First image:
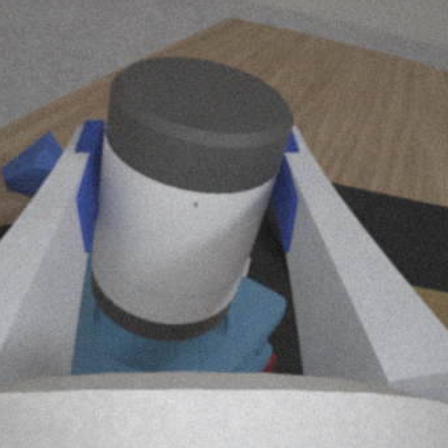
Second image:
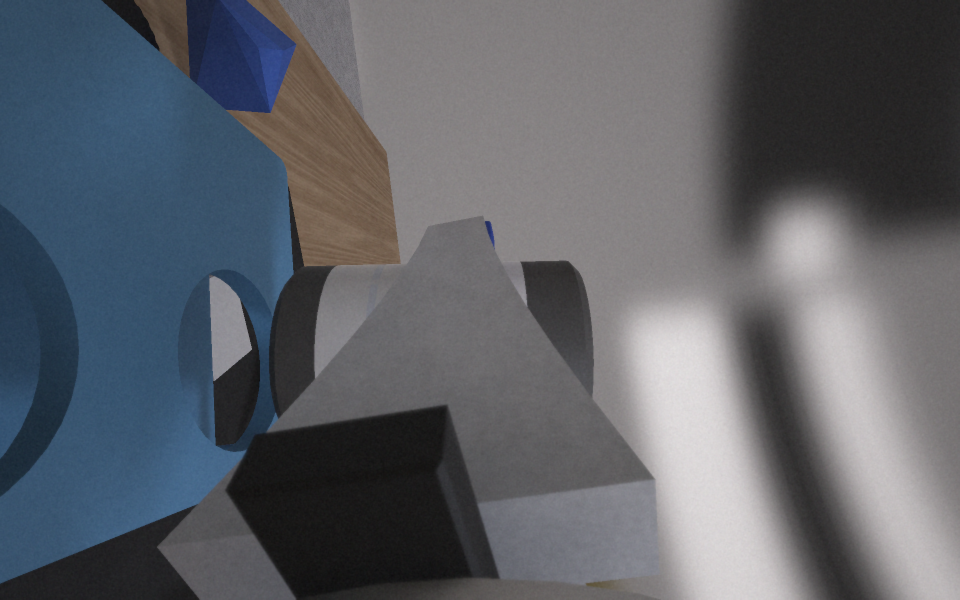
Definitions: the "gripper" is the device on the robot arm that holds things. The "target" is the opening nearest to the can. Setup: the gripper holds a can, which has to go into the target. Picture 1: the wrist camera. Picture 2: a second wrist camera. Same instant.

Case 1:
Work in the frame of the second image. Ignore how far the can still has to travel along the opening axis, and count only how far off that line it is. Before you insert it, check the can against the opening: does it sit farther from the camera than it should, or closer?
Closer
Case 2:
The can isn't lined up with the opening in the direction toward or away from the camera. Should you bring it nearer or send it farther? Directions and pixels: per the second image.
Farther
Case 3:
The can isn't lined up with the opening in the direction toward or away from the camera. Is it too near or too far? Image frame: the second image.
Too near
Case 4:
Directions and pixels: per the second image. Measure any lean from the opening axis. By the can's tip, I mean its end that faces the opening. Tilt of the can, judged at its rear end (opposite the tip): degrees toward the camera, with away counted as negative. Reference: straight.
-5°
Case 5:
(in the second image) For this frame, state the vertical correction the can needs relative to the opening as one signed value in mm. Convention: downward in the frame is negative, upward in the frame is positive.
+1.0 mm
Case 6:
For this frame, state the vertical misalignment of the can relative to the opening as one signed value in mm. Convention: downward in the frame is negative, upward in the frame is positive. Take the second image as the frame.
-1.0 mm
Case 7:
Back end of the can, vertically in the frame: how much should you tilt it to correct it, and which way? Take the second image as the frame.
6°, up
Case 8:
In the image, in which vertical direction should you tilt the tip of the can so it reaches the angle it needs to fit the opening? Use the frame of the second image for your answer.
Down
